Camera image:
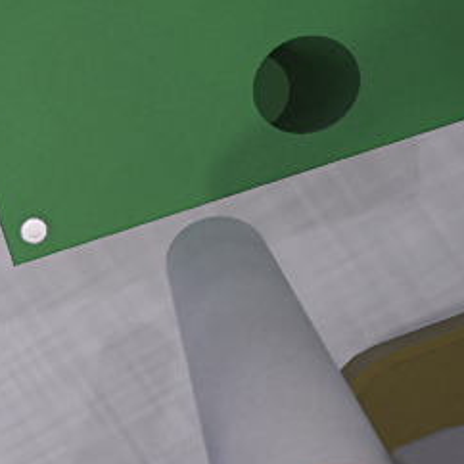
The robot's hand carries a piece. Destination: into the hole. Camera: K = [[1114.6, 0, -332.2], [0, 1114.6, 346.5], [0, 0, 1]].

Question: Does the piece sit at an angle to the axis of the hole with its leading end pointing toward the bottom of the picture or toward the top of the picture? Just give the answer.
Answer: up

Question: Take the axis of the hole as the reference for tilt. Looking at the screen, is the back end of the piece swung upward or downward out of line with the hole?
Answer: downward

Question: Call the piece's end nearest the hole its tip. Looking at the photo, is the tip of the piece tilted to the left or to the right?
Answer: To the right.

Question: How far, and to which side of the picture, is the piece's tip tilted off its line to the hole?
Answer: 4° to the right

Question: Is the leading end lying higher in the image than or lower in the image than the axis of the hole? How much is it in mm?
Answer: lower, 28.6 mm

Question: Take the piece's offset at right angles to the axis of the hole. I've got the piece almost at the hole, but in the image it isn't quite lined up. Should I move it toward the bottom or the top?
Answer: top
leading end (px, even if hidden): [215, 260]
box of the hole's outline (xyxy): [253, 35, 360, 133]
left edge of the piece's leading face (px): [170, 258]

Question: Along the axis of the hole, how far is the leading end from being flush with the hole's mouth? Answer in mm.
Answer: Can't tell exactly when looking along the axis: about 19 to 43 mm. A look from the side would settle it.
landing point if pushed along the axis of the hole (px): [191, 245]
